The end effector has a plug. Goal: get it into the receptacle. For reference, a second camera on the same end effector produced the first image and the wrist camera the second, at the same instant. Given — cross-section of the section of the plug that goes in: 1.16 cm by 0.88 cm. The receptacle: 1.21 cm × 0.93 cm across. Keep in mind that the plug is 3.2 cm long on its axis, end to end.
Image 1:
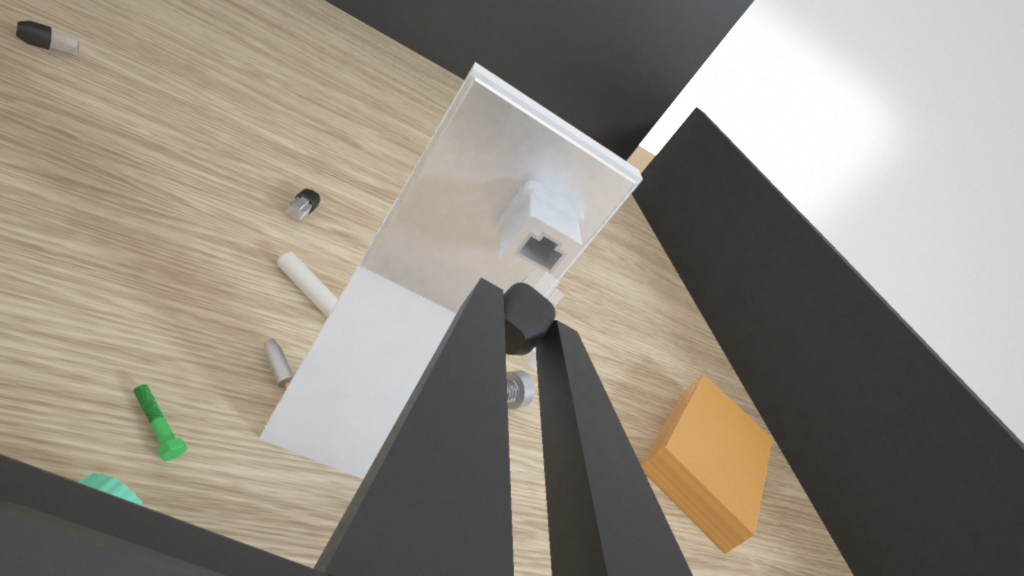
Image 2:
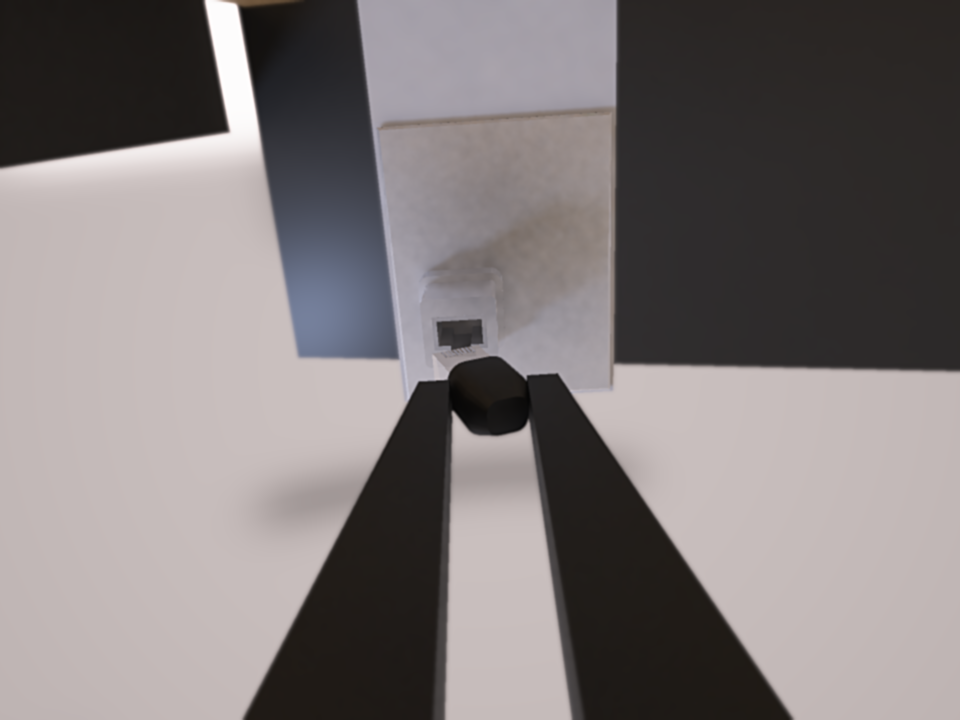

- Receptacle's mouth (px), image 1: (540, 253)
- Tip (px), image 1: (542, 289)
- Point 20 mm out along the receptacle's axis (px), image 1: (542, 289)
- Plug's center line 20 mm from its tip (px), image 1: (521, 317)
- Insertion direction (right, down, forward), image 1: [0.02, -0.57, 0.82]
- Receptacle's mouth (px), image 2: (459, 332)
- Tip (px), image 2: (456, 361)
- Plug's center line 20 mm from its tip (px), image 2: (486, 393)
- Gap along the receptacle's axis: 20.4 mm
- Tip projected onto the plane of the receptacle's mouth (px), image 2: (459, 332)
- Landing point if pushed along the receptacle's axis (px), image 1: (540, 253)
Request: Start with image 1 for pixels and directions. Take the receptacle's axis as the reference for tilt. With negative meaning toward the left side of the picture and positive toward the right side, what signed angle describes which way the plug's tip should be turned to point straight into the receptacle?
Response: -17°
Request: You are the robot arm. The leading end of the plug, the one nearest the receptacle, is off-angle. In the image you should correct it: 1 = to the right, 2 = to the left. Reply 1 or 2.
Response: 2
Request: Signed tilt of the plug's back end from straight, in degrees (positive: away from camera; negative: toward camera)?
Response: -14°
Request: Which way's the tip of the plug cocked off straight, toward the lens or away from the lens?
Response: Away
